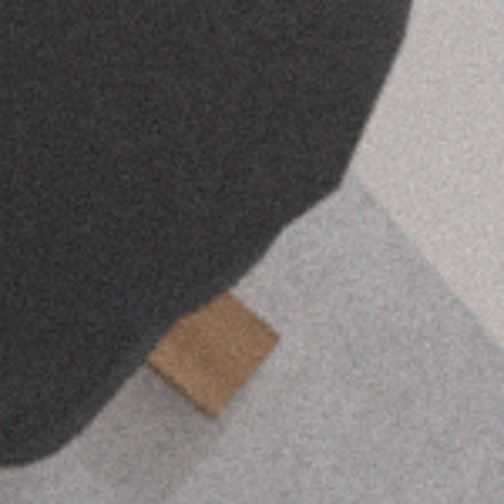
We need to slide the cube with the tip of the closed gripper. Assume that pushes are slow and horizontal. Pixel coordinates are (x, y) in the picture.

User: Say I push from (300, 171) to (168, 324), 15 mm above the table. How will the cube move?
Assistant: It slides, and turns counterclockwise by about 55° (seen from above).
